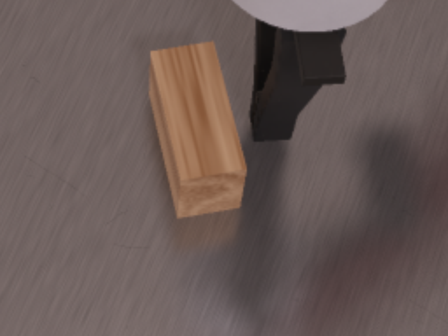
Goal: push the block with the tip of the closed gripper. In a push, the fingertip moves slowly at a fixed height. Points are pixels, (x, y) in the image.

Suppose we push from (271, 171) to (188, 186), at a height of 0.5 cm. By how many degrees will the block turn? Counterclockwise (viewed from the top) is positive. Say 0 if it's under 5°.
-44
